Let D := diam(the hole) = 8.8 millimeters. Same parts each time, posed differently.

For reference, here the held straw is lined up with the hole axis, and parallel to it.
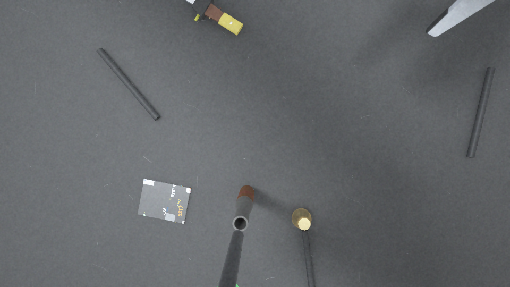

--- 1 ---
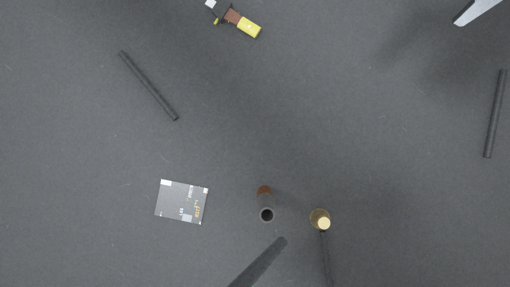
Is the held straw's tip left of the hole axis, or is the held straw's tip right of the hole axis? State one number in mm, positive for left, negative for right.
-8
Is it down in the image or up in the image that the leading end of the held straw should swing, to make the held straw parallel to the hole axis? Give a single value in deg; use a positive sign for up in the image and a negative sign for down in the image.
-1
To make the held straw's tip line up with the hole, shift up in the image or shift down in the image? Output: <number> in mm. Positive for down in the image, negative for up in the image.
-10
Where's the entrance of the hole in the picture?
[267, 215]
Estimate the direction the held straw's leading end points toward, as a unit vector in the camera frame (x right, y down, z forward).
[0.37, 0.01, 0.93]
